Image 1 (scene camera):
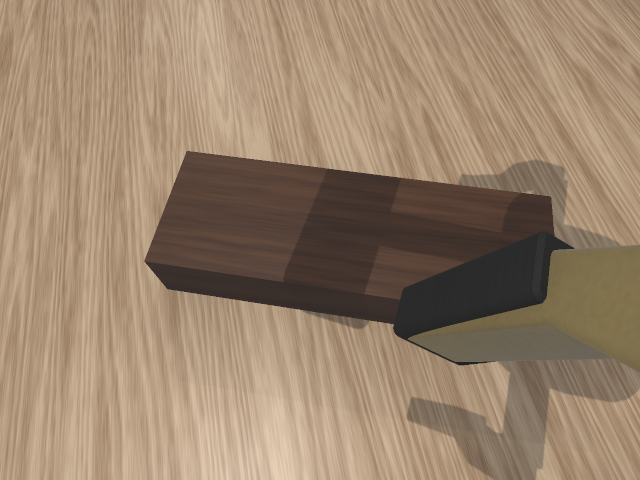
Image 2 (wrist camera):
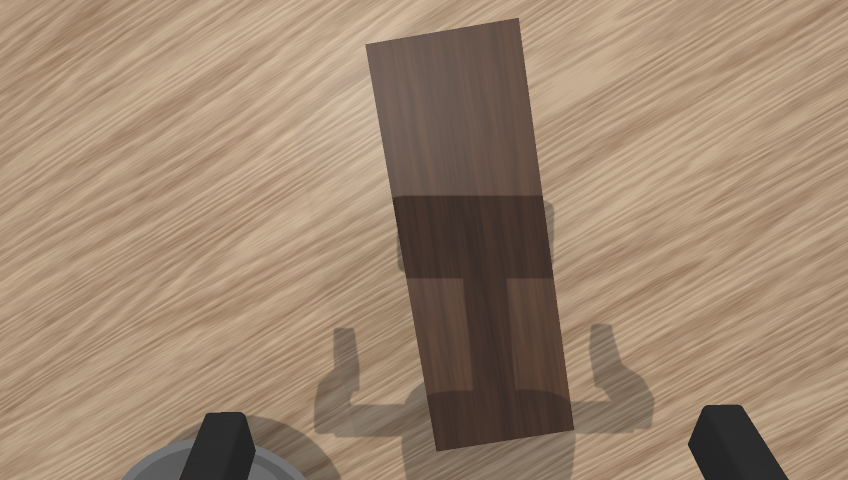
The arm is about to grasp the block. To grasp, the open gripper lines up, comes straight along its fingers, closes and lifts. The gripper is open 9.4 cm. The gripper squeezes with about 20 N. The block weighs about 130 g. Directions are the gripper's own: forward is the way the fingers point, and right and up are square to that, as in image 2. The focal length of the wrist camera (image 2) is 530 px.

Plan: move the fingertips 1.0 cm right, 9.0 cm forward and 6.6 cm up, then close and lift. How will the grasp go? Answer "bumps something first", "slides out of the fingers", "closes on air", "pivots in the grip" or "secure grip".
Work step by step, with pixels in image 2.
Open fingertips: (324, 16) and (653, 11)
Their height above the table: 5.7 cm
Way in: clear.
Between the pads: nothing. They close 6.4 cm to the side of it.
Answer: closes on air
